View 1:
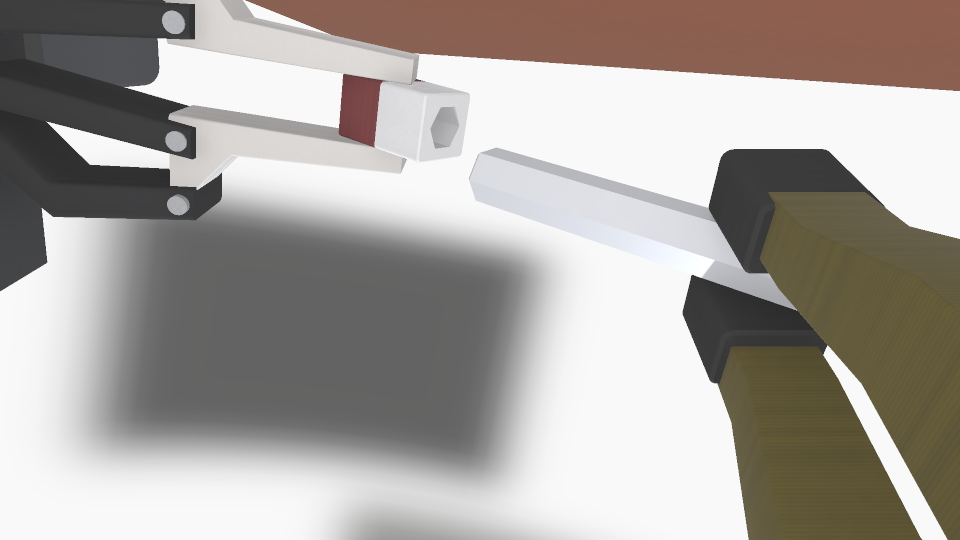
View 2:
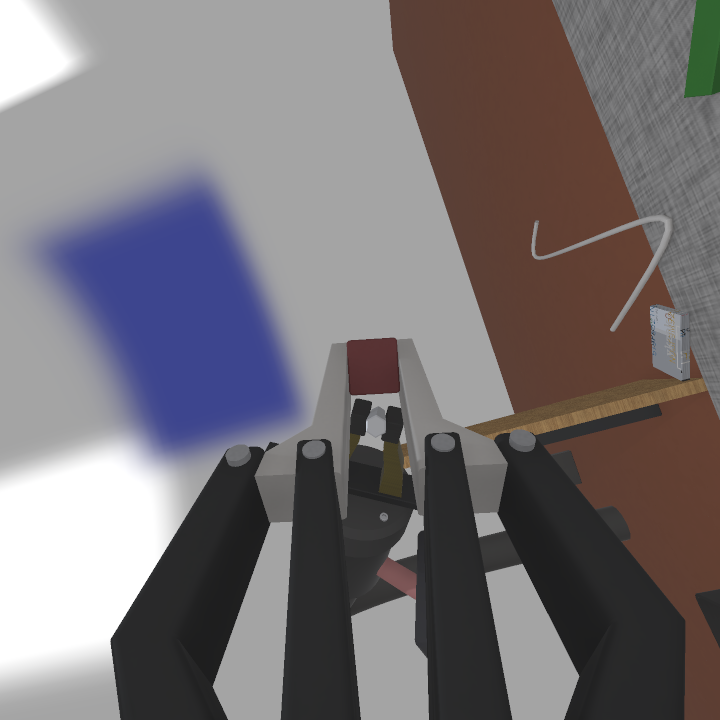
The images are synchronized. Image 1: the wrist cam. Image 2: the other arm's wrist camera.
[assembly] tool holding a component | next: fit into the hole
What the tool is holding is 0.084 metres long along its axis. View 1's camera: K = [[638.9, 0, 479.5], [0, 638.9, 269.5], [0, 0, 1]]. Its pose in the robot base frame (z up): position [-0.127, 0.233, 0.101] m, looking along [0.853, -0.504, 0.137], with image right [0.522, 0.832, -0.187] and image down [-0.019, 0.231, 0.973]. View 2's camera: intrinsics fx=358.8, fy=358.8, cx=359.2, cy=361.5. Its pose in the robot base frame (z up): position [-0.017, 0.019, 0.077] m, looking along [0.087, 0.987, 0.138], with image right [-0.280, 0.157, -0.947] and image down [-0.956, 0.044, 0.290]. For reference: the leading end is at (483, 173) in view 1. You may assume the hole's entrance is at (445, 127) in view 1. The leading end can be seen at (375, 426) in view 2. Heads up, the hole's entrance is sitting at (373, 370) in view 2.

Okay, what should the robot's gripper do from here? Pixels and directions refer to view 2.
Roll the component 6° clockwise, as seen from its back end. Shift the component 0.9 mm left and 22.4 mm toward the top of the picture. Then guide it straight in.
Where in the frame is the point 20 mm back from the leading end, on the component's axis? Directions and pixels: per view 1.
(585, 205)
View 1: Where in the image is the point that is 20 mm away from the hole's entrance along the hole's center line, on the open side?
(520, 150)
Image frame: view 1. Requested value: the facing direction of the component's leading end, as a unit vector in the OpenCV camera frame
[-0.81, -0.33, 0.49]
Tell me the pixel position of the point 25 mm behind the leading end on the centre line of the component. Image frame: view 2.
(376, 421)
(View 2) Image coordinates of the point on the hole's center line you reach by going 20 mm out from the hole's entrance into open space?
(373, 373)
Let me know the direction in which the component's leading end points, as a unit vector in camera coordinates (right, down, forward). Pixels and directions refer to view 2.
[-0.06, -0.08, -1.00]
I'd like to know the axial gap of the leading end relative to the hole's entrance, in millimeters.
26.4
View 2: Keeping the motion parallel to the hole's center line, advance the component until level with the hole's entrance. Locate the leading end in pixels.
(376, 433)
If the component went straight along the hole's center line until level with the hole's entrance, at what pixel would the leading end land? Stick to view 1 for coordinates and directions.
(373, 135)
